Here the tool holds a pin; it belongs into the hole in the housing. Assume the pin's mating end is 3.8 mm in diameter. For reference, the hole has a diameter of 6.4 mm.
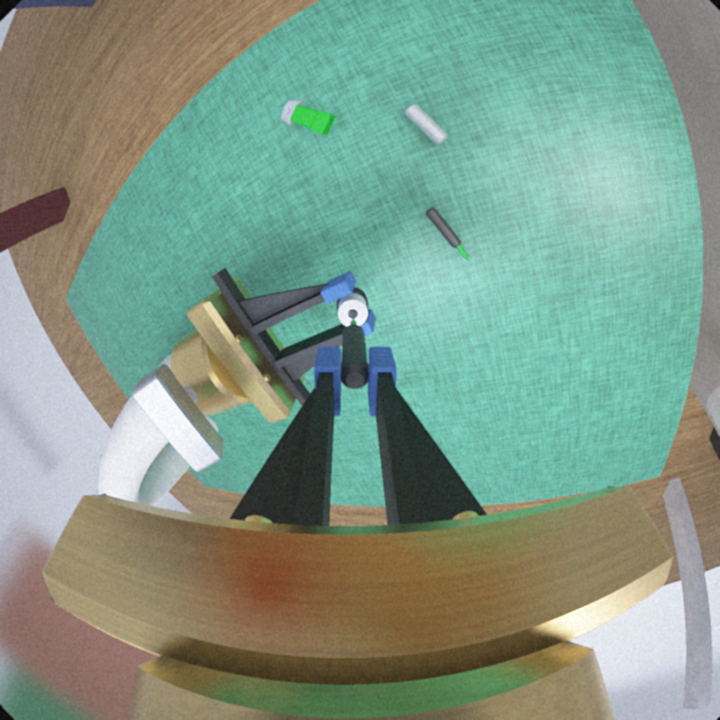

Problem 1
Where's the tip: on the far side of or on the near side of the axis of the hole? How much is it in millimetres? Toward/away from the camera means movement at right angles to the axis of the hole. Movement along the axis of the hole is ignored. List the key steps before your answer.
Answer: Tip at (353, 319), hole at (352, 313)
Gap along the axis ≈ 11.4 mm
Pushed straight in, it lands at (353, 312)
Its miss has a component of 1.9 px to the near side
Scale that way ≈ 1.62 px/mm
Offset = 1.9 / 1.62 = 1.2 mm
Answer: Near side, 1.2 mm
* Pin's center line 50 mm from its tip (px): (354, 365)
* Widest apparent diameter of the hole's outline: 11 px
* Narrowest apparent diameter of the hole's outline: 10 px
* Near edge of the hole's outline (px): (352, 308)
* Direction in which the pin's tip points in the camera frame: [-0.04, -0.49, 0.87]
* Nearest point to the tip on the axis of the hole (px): (353, 321)
